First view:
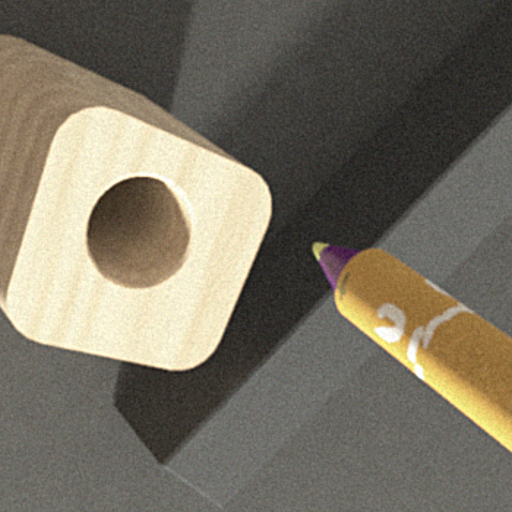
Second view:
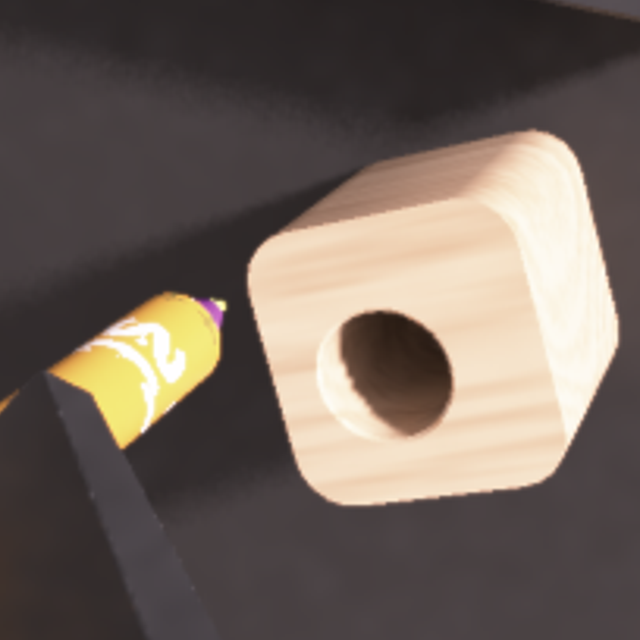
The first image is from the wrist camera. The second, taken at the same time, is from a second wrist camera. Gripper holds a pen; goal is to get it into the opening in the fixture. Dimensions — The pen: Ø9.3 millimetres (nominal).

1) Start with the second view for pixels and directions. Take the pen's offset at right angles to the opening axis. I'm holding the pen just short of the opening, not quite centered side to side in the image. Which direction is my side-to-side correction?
Rightward.
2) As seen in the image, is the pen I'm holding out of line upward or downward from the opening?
upward
